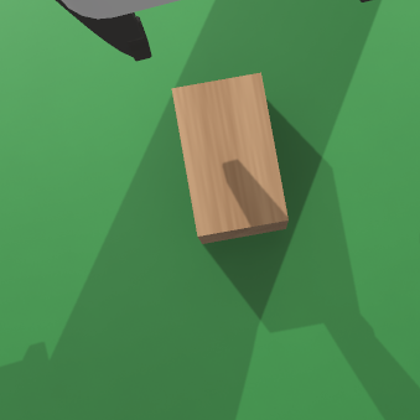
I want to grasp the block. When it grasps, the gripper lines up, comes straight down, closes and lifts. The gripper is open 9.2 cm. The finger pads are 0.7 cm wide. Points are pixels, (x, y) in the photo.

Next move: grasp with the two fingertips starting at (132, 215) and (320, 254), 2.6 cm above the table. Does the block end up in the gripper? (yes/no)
no
